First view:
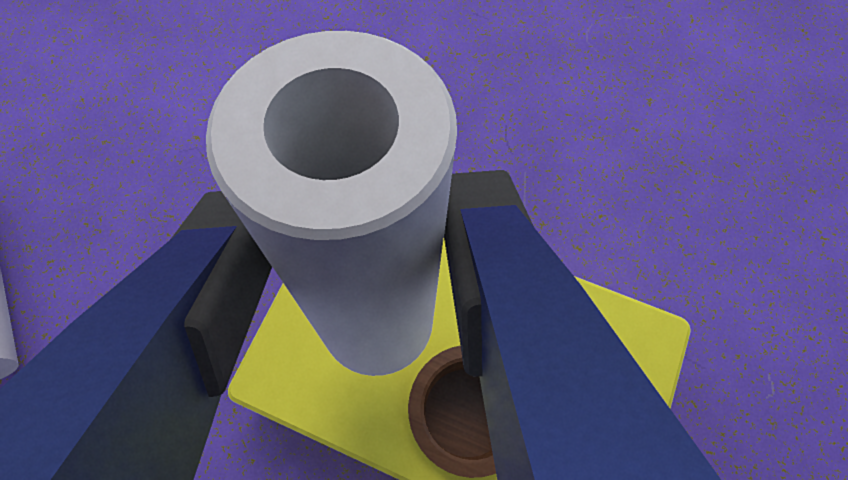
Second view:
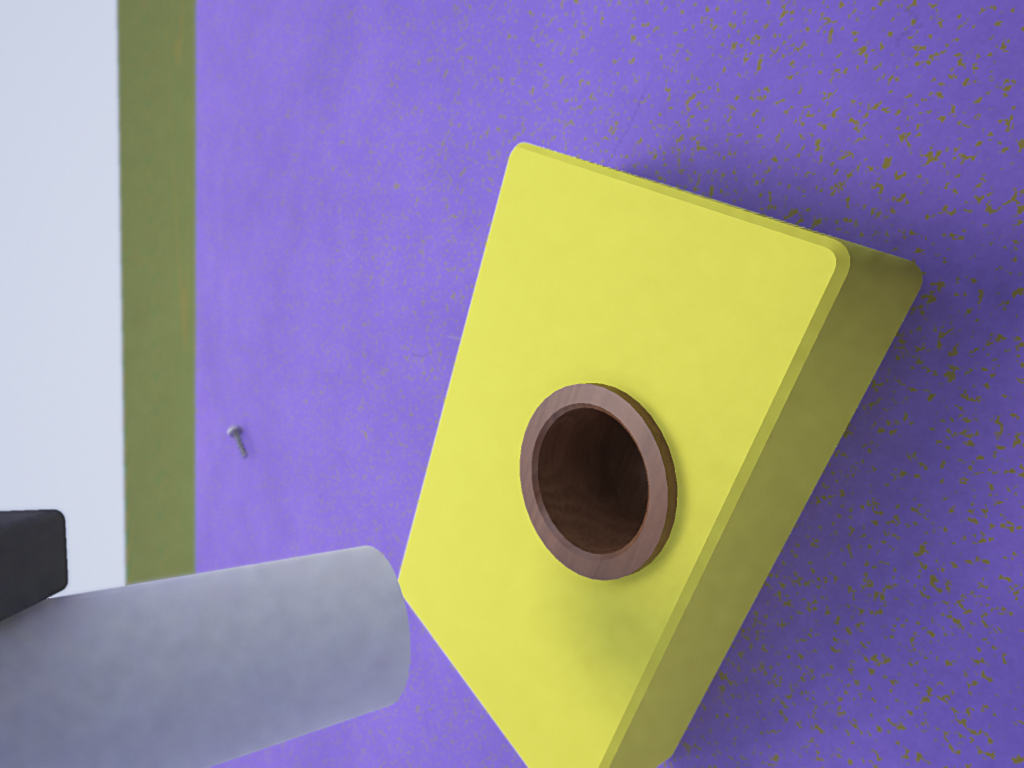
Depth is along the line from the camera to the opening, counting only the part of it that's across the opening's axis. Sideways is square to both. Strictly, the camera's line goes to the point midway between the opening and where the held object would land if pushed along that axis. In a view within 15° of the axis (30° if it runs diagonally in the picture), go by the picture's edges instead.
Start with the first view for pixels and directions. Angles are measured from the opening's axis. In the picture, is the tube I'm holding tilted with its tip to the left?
Yes
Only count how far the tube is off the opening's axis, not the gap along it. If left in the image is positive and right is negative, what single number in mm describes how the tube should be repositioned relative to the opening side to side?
-22.2 mm
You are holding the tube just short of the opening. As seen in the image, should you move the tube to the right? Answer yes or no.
Yes
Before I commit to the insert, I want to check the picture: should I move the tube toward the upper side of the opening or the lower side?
Move it toward the lower side in the picture.
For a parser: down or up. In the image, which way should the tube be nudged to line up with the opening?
down
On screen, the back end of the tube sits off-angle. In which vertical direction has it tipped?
Up
